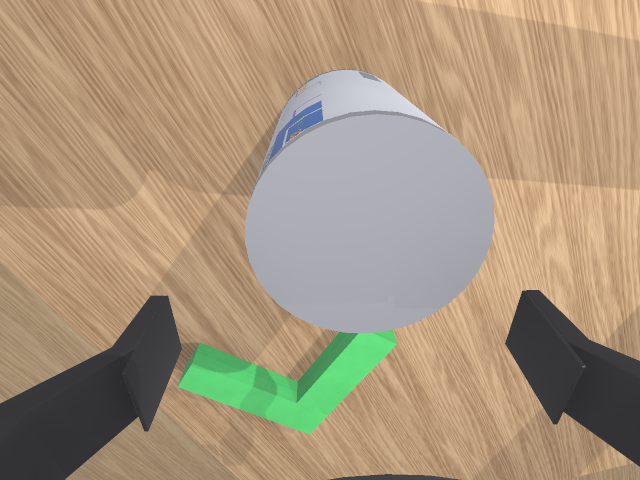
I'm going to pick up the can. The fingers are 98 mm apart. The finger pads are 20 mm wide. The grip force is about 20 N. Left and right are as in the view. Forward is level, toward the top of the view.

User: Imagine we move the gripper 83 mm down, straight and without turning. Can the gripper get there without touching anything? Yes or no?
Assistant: No

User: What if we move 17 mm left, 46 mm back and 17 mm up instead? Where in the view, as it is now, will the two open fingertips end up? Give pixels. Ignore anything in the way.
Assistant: [132, 475] and [447, 469]

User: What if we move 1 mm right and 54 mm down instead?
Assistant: [218, 233] and [455, 230]

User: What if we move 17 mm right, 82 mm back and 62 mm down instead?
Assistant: [272, 358] and [453, 355]

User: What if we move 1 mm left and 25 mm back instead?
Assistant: [188, 381] and [491, 376]

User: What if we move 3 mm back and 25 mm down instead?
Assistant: [200, 278] and [477, 274]

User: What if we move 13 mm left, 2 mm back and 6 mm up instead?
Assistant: [123, 341] and [474, 336]

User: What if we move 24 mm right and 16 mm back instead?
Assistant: [262, 362] and [575, 357]
